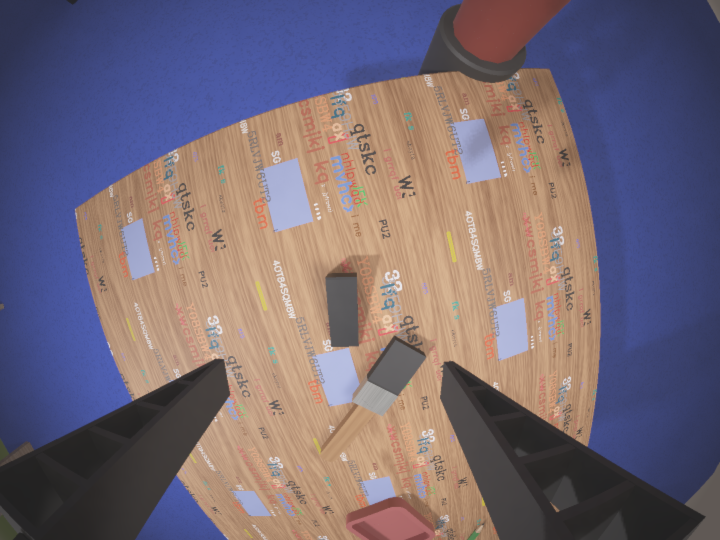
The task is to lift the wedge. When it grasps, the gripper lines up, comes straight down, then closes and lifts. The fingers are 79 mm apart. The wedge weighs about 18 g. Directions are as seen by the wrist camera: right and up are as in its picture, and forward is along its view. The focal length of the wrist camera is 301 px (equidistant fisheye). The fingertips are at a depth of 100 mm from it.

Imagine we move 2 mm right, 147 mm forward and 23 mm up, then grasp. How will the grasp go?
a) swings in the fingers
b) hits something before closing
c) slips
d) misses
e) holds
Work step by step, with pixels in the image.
Open fingertips: (302, 290) and (397, 290)
Their height above the table: 7 mm
Way in: clear.
The fingers overlap it by 14 mm from their tips.
Width at the pads: 24 mm
Once gripped, the pads press on it head-on.
Weight: about 18 g
Center of mass: (342, 303), 11 mm horizontally from the middle of where it's gripped
The pads can hold that.
Answer: e

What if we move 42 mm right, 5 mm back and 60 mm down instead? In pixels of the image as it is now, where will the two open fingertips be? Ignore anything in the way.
(341, 512) and (519, 491)

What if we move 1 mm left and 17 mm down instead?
(229, 415) and (435, 420)
